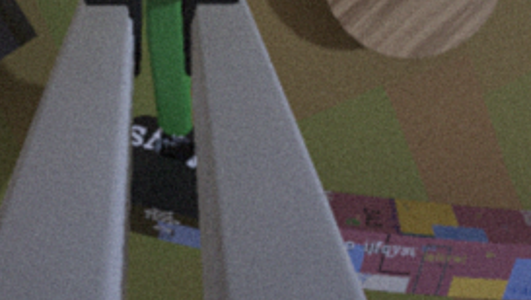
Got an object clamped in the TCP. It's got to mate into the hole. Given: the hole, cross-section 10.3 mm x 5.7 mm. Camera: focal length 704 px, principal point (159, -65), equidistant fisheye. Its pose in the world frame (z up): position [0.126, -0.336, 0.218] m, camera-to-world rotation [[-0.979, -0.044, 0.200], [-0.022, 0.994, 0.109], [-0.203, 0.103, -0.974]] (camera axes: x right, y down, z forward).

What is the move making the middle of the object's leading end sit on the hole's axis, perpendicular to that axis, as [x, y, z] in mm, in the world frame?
[-0.4, 1.8, 1.6]
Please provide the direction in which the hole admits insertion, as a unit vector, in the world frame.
[0.14, 0.67, -0.73]
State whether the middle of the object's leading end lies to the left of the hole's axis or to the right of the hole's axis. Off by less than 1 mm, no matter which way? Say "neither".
neither
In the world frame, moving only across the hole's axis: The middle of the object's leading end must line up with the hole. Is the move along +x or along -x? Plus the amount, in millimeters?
-x, 0.4 mm
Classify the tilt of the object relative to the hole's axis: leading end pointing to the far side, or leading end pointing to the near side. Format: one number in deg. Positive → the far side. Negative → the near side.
-5
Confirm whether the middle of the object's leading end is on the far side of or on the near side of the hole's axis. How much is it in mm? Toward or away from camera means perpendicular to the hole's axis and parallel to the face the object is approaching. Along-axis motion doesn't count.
Far side, 2.4 mm
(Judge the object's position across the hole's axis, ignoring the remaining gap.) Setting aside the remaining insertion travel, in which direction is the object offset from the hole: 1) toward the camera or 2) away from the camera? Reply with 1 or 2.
2
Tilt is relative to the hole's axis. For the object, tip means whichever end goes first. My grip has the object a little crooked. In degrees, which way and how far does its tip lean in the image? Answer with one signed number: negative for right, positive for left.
-4°
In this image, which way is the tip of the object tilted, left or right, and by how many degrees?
Right, 4 degrees
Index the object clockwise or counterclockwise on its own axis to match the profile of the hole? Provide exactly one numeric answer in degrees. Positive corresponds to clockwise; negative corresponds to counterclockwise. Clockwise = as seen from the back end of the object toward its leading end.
2
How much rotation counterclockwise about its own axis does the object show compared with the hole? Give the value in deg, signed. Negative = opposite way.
2
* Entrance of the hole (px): (175, 148)
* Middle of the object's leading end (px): (175, 131)
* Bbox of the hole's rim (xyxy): [154, 134, 196, 161]
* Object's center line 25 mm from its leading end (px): (171, 81)
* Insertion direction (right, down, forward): [0.00, 0.58, 0.81]
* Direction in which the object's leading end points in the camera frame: [0.05, 0.65, 0.76]
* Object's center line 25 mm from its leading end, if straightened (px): (178, 91)
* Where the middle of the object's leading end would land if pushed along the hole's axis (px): (175, 138)
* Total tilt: 6 degrees
